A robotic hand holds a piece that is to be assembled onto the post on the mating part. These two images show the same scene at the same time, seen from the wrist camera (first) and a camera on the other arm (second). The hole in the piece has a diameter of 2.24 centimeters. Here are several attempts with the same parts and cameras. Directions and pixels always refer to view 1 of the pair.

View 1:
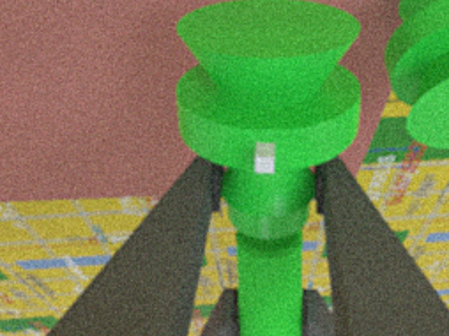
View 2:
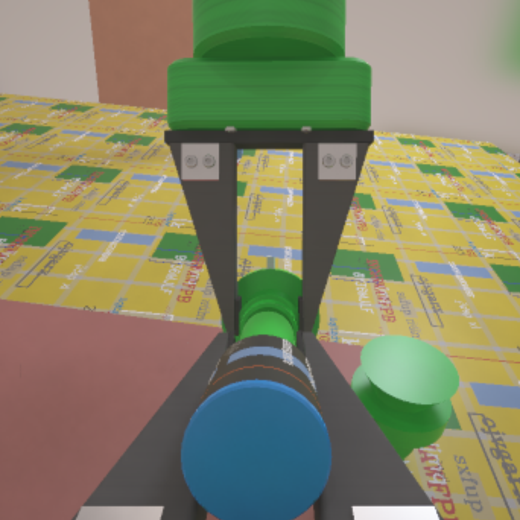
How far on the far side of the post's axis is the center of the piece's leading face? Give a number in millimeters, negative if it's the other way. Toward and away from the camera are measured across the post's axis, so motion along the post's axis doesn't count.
0
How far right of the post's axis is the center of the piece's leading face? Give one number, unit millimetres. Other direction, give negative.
0
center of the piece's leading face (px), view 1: [268, 211]

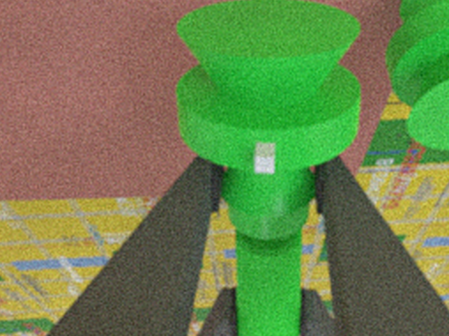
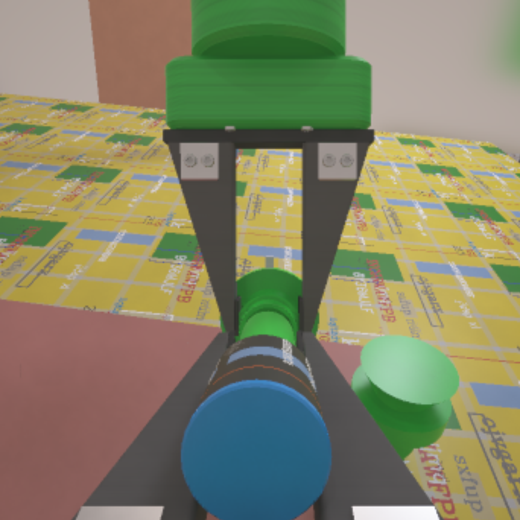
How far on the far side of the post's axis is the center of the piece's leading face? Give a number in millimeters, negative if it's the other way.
0
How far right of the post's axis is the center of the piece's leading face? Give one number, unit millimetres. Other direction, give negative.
0
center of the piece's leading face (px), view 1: [268, 211]

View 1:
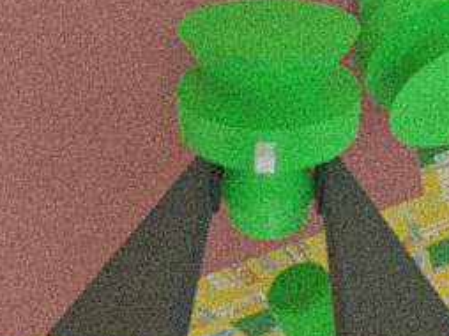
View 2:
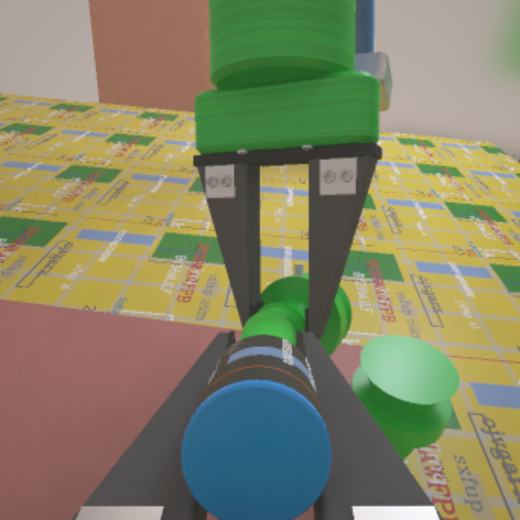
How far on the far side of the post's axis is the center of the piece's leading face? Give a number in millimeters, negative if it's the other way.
6
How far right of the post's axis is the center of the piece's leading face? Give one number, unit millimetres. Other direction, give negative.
3
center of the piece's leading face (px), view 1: [268, 211]

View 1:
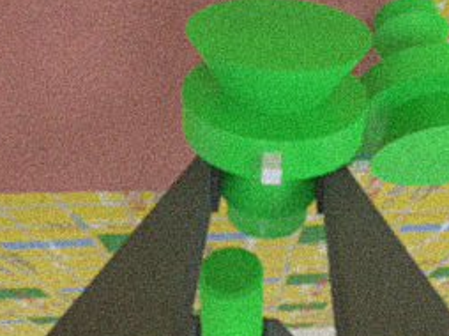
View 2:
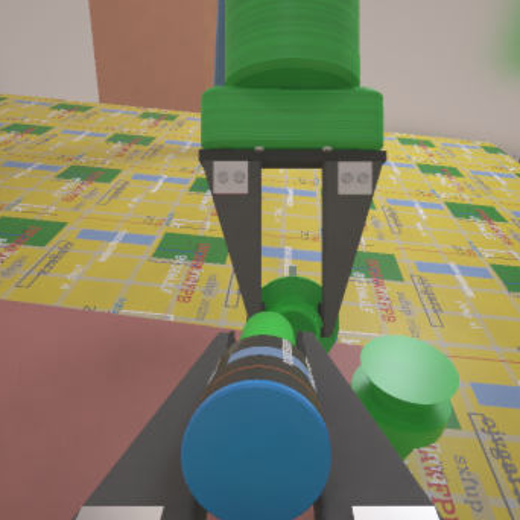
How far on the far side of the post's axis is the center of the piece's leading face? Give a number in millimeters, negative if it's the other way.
4
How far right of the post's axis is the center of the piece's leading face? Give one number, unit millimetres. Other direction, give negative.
12
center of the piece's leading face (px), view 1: [266, 209]

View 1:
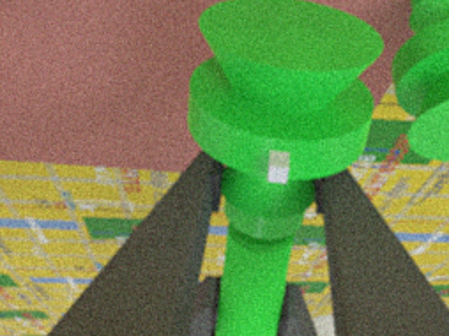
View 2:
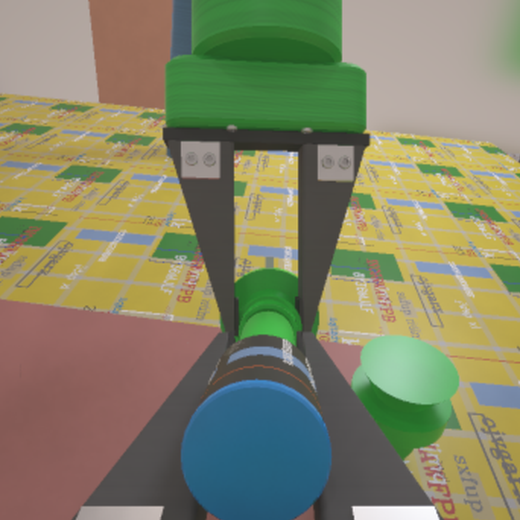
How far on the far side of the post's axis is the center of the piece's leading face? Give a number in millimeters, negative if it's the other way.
0
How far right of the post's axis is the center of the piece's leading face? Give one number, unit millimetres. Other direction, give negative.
0
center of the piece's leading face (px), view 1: [264, 209]

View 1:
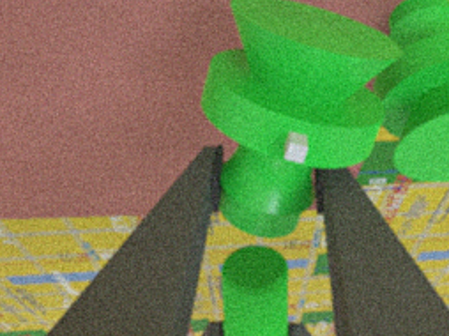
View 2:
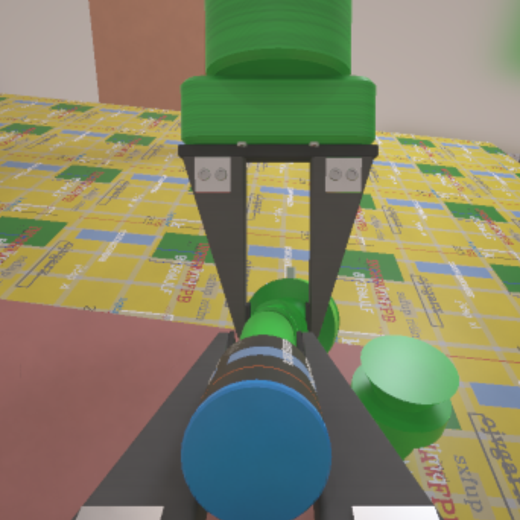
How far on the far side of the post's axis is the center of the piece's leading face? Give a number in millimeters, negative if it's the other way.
3
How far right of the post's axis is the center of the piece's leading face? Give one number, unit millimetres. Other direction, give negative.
1
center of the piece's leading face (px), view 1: [258, 211]
